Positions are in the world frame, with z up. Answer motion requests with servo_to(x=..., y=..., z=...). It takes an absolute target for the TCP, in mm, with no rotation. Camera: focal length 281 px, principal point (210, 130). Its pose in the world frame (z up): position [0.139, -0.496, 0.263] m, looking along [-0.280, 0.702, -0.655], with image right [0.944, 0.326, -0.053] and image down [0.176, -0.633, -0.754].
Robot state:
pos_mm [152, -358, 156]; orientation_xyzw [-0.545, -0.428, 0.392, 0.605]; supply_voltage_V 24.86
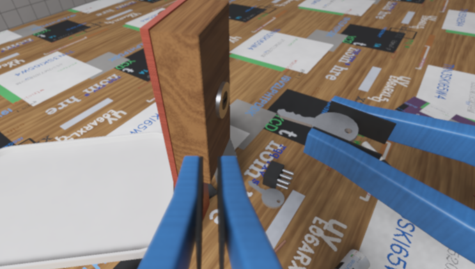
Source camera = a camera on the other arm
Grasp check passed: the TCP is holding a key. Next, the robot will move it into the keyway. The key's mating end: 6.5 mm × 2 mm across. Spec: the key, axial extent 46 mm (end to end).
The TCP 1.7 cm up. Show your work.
Now at [152, -358, 156]
Move by [0, 0, 17]
x: 152 + 0 = 152
y: -358 + 0 = -358
z: 156 + 17 = 173
=> servo_to(x=152, y=-358, z=173)
